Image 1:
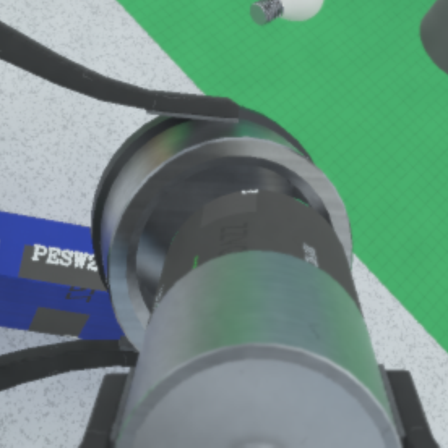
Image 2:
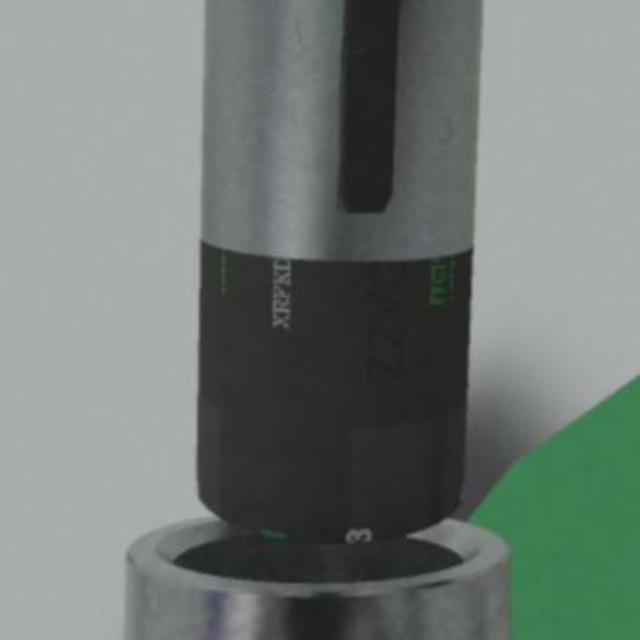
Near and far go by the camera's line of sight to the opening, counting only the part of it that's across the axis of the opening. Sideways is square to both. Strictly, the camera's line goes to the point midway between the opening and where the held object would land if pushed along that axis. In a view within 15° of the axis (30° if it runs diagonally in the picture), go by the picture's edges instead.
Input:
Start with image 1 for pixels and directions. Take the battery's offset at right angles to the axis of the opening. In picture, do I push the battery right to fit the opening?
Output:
No

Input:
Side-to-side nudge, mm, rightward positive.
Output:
-1.5 mm

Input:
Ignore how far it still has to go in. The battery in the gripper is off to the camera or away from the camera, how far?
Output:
Away from the camera, 2.8 mm.

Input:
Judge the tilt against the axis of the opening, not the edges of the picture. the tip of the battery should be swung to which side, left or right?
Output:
left

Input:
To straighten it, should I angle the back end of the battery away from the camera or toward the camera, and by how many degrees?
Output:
Away from the camera, 6.5 degrees

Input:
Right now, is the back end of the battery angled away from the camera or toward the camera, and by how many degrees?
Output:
Toward the camera, 6.5 degrees

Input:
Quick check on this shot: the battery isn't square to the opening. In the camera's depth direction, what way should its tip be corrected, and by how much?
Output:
Toward the camera, 6.5°
